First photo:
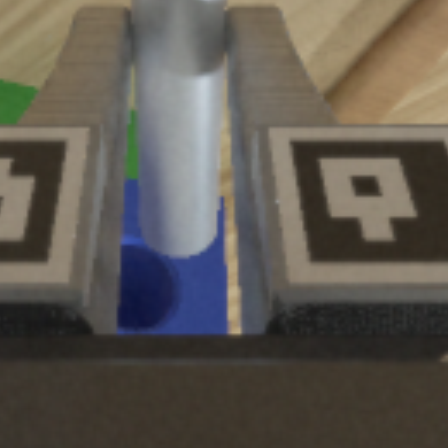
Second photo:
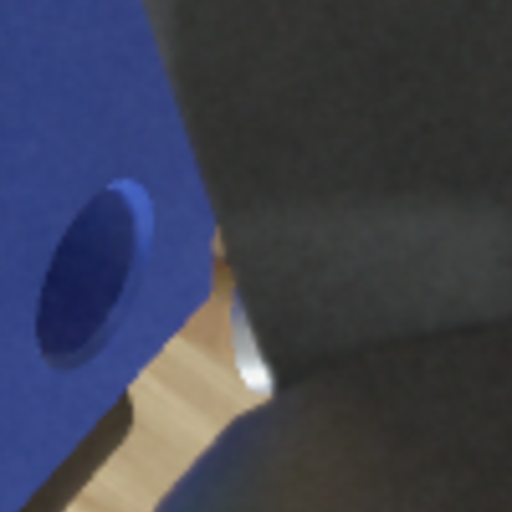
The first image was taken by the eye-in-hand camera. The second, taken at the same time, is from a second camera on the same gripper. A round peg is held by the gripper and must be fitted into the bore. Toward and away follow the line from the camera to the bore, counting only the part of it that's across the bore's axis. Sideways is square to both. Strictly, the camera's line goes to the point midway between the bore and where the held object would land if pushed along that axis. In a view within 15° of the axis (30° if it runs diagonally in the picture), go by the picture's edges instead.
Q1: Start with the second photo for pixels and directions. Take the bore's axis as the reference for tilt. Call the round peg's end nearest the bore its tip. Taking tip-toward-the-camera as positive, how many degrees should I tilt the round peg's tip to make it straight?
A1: 6 degrees

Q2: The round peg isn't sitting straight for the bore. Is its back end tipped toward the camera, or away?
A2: Toward

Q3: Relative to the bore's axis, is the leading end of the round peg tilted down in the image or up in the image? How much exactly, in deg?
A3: down, 21°

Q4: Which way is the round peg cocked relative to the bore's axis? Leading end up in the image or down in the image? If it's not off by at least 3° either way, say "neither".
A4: down

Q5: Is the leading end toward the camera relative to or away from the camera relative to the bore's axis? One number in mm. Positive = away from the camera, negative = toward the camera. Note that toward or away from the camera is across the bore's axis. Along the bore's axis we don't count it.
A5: 5

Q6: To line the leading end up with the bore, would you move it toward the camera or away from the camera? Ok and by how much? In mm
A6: toward, 5 mm
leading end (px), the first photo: x=178, y=226
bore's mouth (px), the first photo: x=133, y=283
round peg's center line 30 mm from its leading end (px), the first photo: x=178, y=62
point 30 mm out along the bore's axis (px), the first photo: x=202, y=178
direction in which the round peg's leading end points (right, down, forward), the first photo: [0.00, 0.80, 0.60]
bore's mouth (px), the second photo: x=98, y=276
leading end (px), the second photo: x=259, y=325
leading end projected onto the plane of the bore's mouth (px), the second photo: x=129, y=279
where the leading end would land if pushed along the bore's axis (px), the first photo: x=155, y=261

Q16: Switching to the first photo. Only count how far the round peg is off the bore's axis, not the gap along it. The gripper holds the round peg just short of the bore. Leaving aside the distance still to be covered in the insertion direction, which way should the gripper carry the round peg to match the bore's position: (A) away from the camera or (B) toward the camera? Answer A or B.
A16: B
